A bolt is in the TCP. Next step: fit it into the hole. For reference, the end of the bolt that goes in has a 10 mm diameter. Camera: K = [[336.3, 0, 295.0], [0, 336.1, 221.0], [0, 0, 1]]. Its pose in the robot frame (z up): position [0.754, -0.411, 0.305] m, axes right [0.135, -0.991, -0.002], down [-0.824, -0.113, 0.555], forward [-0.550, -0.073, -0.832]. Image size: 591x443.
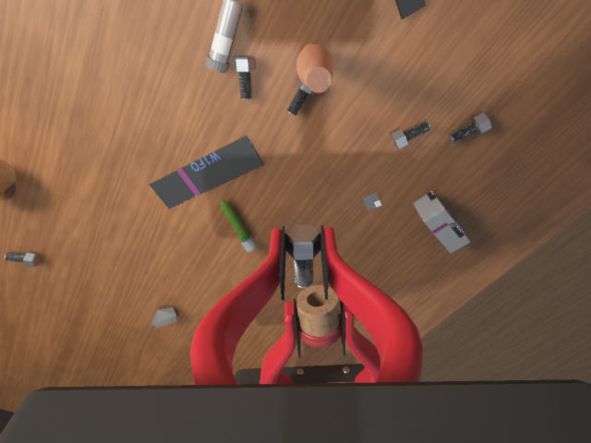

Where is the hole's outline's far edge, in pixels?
(316, 291)
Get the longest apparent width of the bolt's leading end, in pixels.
18 px
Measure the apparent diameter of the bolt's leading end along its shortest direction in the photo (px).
13 px
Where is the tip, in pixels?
(304, 281)
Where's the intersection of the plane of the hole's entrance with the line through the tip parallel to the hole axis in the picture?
(306, 299)
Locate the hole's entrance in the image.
(317, 299)
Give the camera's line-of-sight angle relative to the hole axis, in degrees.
46°
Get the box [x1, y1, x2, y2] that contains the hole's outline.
[306, 291, 327, 306]
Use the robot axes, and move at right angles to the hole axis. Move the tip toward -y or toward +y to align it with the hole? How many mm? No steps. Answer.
-y, 5.7 mm
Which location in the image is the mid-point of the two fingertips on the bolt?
(303, 237)
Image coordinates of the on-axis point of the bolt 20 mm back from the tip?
(303, 253)
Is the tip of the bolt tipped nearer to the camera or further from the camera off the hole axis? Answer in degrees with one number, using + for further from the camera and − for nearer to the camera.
5
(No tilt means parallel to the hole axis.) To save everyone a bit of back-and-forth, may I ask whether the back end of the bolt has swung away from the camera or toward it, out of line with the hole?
Toward
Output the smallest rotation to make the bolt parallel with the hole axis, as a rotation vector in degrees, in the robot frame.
[-1, 4, 5]
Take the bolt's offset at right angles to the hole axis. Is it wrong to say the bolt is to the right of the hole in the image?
Yes
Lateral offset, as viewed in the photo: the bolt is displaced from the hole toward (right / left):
Left
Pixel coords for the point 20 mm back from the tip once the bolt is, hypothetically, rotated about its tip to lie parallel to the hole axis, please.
(300, 251)
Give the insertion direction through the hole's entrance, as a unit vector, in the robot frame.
[-0.97, -0.25, 0.05]
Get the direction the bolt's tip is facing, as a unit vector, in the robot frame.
[-0.99, -0.17, -0.03]
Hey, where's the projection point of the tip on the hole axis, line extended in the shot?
(315, 280)
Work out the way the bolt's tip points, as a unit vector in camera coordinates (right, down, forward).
[0.03, 0.81, 0.58]
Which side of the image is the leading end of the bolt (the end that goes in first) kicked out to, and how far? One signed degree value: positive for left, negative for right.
4°
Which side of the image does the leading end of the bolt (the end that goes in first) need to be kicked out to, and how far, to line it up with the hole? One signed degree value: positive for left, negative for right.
-4°
